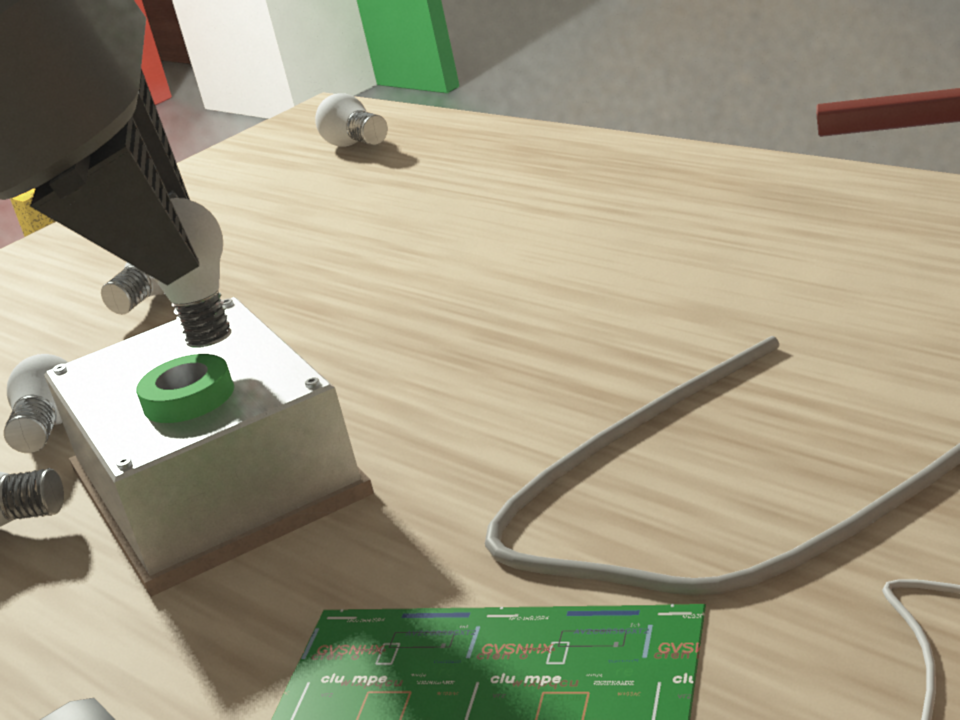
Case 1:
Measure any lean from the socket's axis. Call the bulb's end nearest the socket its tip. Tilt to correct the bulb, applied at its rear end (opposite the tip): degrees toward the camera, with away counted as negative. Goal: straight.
5°
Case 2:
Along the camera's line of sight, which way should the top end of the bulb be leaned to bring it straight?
Toward the camera
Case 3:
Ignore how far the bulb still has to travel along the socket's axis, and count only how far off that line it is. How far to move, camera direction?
13.7 mm toward the camera.
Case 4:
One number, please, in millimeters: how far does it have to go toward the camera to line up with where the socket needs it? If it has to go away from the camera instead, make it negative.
+13.7 mm
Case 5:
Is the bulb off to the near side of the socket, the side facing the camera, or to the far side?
far
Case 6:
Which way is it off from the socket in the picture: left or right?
Right
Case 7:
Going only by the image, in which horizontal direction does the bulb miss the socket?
Rightward
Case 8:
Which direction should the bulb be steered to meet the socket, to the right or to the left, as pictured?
It should be steered to the left.
